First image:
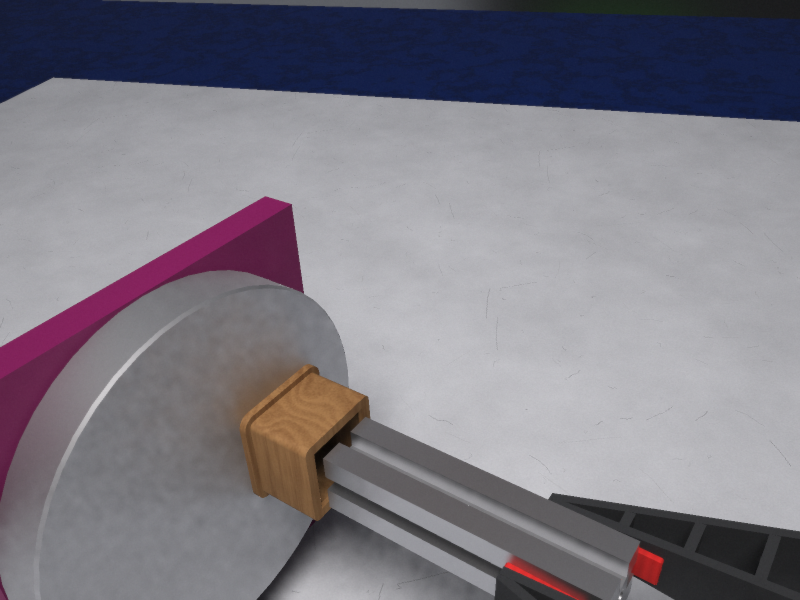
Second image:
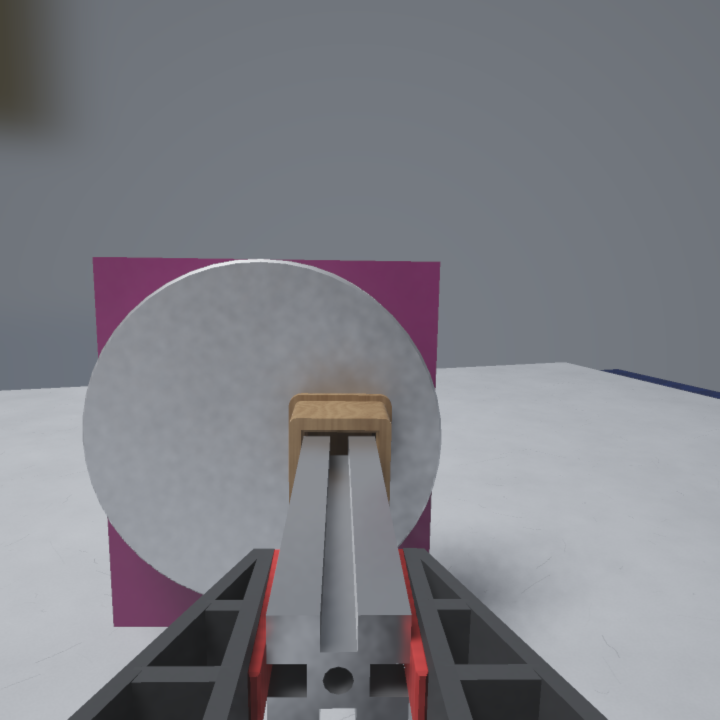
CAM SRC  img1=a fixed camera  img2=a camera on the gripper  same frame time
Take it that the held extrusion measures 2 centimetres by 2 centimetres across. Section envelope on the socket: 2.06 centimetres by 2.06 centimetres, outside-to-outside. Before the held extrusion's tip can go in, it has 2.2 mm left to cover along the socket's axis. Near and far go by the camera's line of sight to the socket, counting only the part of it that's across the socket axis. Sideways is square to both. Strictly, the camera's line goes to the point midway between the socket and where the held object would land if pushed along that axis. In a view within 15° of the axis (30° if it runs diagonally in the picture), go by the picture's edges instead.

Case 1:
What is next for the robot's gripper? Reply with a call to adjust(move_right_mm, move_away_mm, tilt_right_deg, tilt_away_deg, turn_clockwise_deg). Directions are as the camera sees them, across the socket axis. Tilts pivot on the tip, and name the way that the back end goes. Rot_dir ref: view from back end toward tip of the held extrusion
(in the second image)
adjust(0.3, 0.0, 0, 0, 0)
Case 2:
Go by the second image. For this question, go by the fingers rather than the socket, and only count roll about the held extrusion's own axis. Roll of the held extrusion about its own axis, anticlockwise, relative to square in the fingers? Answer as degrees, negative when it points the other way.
0
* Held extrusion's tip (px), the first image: x=347, y=461
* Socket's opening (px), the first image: x=342, y=458
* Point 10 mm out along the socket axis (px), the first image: x=369, y=471
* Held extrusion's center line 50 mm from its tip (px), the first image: x=497, y=535
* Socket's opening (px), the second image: x=339, y=467
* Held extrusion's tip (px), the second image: x=338, y=470
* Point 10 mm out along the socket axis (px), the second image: x=339, y=480
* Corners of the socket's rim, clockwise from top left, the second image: x=304, y=432, x=376, y=433, x=374, y=501, x=304, y=501
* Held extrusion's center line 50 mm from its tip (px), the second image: x=338, y=559
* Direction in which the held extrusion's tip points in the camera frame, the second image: [-0.02, -0.16, 0.99]
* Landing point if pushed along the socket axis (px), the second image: x=339, y=467
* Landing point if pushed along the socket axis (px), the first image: x=341, y=458
